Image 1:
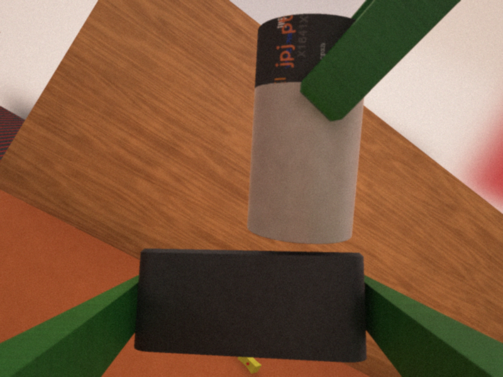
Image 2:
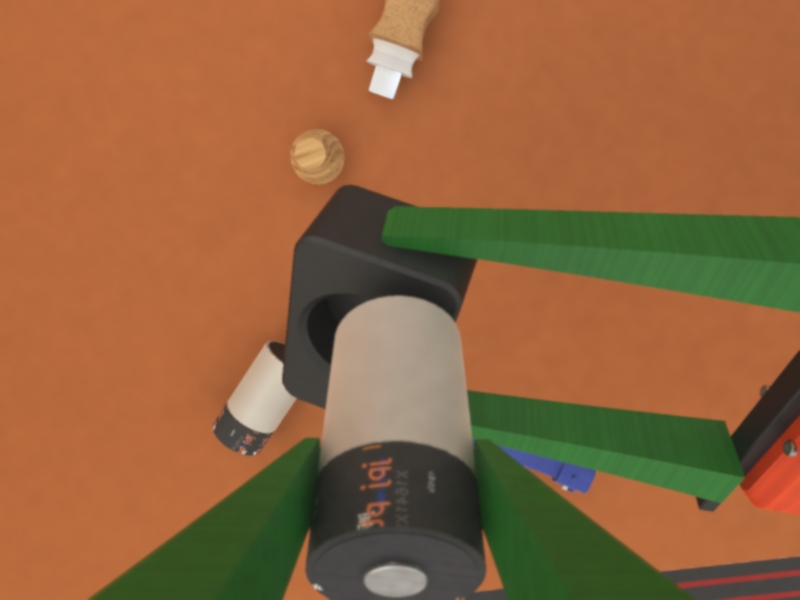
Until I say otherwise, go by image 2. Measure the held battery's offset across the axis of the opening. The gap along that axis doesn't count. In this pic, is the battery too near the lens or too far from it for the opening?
Too near

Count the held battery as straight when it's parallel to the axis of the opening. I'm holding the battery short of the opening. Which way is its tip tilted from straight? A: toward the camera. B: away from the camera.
B

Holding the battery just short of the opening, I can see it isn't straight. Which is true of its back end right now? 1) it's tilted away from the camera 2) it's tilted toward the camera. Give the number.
2

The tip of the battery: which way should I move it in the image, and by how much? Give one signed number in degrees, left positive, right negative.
-15°

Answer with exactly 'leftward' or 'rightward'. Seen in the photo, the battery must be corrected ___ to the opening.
leftward

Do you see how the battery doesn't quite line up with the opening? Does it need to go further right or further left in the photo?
It needs to go further left.
